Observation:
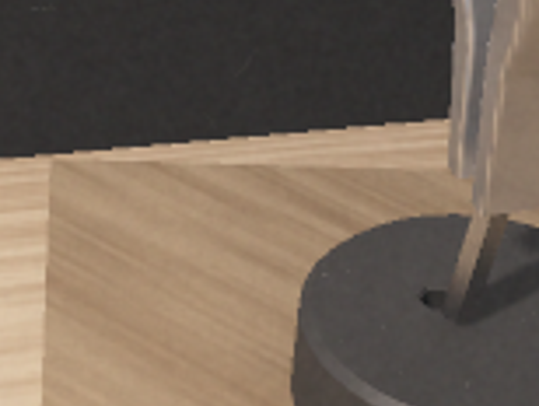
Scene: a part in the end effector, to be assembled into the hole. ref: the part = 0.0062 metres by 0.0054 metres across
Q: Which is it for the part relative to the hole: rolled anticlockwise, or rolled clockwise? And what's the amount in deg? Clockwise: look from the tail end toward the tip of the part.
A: Can't tell exactly from this view: probably between 16.0° clockwise and 22.0° anticlockwise. A closer look or another angle would help.
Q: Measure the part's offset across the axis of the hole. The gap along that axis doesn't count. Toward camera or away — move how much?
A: 4.6 mm away from the camera.
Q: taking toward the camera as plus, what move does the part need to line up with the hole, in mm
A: -4.6 mm
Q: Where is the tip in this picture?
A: (457, 314)
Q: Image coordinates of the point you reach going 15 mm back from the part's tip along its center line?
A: (483, 238)
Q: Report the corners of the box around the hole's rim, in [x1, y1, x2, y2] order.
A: [421, 287, 458, 307]
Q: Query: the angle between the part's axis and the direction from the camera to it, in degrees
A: 56.8°
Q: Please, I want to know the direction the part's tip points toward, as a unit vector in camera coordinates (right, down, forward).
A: [-0.22, 0.76, 0.62]
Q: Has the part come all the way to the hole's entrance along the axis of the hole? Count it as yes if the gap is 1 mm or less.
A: yes
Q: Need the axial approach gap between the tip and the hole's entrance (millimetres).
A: 0.5 mm
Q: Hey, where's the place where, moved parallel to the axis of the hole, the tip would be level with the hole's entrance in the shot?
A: (457, 317)
